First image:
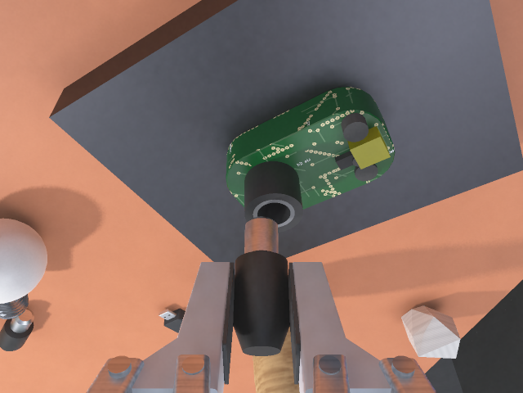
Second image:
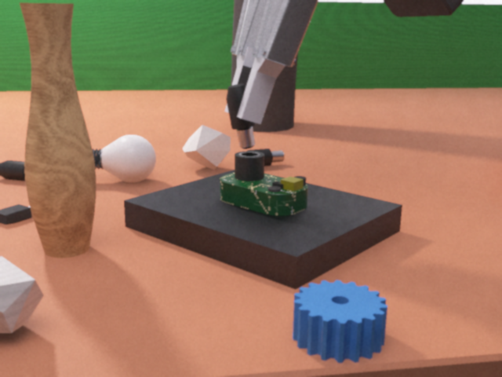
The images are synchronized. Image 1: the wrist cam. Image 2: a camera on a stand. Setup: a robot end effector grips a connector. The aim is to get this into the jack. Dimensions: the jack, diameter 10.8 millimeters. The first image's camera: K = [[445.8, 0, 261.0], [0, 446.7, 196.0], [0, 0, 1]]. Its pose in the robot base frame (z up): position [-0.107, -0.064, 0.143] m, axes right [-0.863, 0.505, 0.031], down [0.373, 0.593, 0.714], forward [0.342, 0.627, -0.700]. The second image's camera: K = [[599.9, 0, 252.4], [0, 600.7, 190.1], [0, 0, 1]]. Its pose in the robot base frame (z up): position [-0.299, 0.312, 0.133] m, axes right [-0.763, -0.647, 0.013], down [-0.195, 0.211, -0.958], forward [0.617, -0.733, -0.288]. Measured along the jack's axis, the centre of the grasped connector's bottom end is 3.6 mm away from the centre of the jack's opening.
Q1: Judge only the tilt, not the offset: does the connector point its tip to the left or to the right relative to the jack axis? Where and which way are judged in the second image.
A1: right

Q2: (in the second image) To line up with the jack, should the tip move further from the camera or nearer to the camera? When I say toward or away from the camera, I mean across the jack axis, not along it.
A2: nearer

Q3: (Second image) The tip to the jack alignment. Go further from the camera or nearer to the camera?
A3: nearer

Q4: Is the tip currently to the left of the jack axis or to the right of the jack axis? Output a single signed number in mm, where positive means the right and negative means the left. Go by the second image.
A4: -1

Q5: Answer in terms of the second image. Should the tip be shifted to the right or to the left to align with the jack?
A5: right

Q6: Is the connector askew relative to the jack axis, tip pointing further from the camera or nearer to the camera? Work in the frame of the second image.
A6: further
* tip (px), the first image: [261, 222]
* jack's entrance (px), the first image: [273, 214]
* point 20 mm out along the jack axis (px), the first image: [277, 265]
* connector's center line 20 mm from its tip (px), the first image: [261, 281]
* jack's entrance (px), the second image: [249, 154]
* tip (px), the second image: [247, 147]
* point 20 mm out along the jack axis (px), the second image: [249, 123]
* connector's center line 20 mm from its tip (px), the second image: [242, 116]
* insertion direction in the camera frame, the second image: [-0.01, 0.96, 0.29]
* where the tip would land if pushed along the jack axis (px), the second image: [247, 152]
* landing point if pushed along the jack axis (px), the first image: [261, 213]
